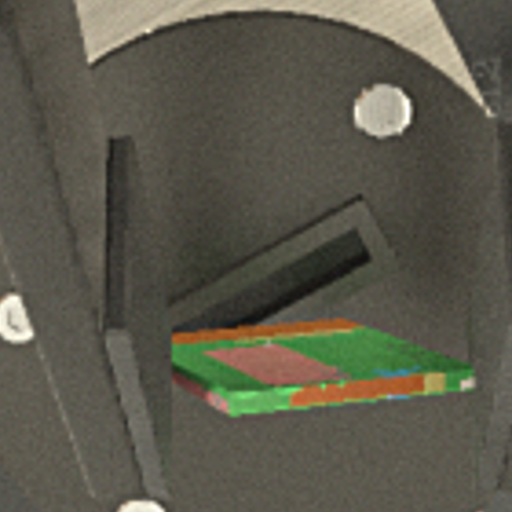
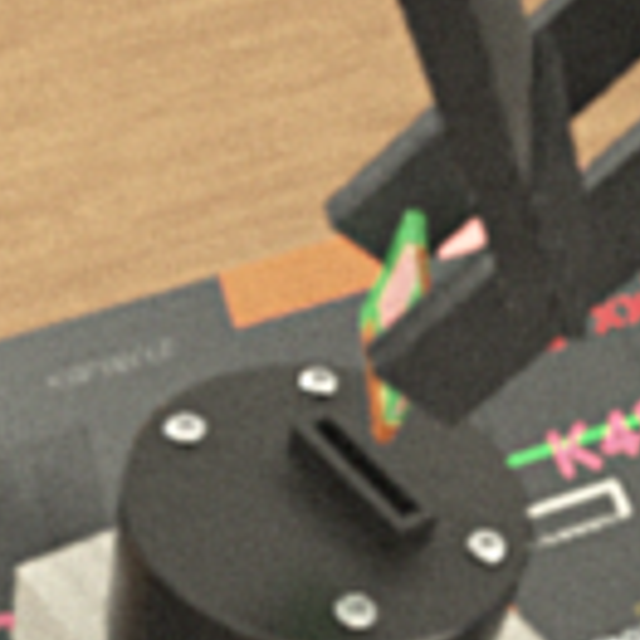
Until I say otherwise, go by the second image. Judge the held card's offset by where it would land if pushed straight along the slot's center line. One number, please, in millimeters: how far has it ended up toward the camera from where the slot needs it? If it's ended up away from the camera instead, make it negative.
-1.7 mm
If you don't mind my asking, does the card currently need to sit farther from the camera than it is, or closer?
closer
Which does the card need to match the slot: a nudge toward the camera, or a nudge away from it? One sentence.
It needs a nudge toward the camera.
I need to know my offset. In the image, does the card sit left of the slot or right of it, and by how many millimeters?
Left of it, 2.1 mm
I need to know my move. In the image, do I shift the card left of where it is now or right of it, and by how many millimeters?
Right of it, 2.1 mm
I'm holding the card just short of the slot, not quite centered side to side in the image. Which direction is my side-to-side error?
Leftward.
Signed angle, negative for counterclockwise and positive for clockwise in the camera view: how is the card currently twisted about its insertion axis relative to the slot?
27°
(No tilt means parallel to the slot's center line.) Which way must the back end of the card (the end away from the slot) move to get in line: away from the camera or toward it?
Away from the camera
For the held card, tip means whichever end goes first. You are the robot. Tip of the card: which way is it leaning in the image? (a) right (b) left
b
